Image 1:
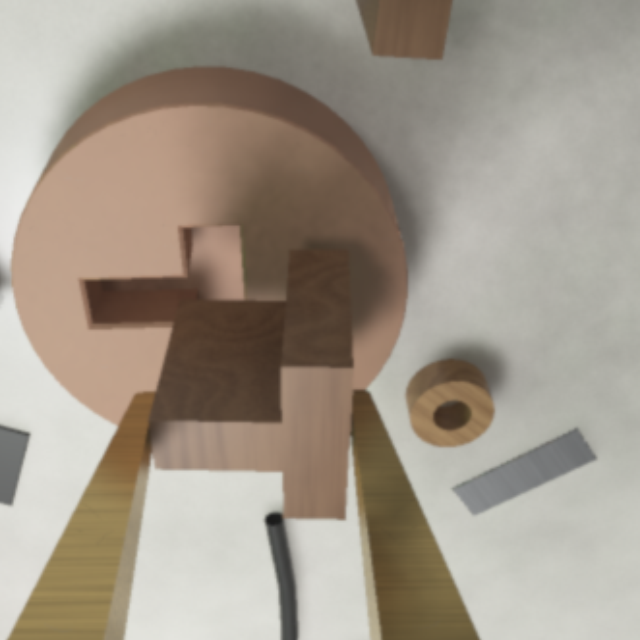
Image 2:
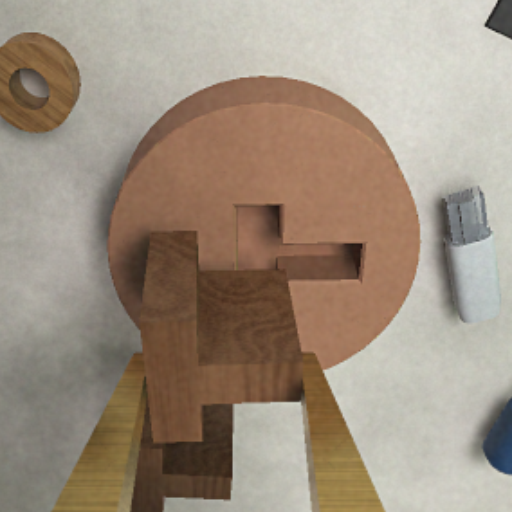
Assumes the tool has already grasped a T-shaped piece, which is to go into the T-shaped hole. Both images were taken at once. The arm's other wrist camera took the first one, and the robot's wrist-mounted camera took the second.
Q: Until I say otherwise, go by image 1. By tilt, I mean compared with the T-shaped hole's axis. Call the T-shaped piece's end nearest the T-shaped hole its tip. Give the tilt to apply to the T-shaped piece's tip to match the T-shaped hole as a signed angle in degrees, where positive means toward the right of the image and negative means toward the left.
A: -3°

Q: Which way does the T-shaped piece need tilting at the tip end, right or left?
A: Left

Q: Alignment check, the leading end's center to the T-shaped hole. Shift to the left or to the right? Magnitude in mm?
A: 24 mm left

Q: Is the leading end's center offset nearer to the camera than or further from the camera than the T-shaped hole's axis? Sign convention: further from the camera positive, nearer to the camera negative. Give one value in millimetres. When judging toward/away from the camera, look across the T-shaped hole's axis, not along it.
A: -5

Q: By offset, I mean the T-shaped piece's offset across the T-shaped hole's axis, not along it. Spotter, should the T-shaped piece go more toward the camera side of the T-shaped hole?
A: No

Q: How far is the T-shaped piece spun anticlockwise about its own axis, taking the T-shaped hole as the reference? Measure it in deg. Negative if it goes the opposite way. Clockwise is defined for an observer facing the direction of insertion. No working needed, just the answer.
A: -1
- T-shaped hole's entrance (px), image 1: (165, 302)
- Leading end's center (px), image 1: (263, 323)
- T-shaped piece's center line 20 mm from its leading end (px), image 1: (257, 373)
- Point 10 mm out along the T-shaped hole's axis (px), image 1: (161, 323)
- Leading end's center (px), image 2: (220, 288)
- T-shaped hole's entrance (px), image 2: (299, 264)
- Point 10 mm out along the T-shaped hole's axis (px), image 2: (301, 281)
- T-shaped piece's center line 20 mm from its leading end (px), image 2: (222, 327)
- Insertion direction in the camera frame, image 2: [0.00, -0.63, 0.78]
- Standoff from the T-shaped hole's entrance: 12 mm
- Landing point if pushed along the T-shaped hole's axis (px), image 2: (221, 267)
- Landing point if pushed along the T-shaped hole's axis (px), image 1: (263, 296)
